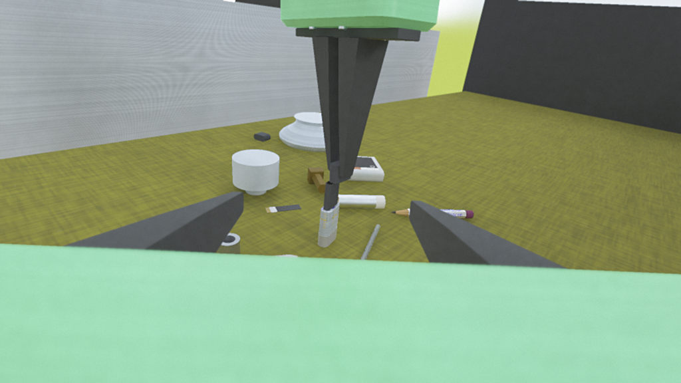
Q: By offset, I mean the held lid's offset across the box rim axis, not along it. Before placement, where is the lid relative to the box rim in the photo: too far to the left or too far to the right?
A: It's too far to the right.
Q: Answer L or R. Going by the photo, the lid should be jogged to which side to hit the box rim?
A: L
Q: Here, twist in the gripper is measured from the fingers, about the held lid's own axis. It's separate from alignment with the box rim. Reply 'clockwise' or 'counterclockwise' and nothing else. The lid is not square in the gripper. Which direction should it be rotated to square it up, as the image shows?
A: clockwise
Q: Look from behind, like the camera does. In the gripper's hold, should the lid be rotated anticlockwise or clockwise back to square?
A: It should be rotated clockwise by 14 degrees.
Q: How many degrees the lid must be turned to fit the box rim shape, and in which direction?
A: 12° counterclockwise
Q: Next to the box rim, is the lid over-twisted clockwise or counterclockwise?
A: clockwise
